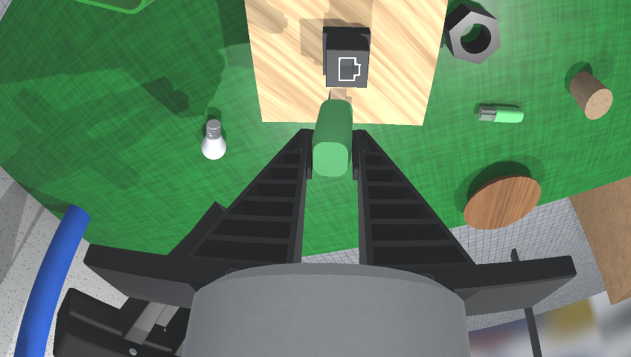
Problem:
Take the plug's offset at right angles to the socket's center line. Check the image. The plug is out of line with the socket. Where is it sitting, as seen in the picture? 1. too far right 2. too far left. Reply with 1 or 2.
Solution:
2
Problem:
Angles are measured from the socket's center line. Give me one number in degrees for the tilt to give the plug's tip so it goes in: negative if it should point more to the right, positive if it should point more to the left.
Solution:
+2°
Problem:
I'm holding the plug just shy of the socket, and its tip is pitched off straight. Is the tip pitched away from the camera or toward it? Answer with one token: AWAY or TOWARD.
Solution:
AWAY
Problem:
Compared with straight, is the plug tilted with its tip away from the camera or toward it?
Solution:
It's tilted with its tip away from the camera.
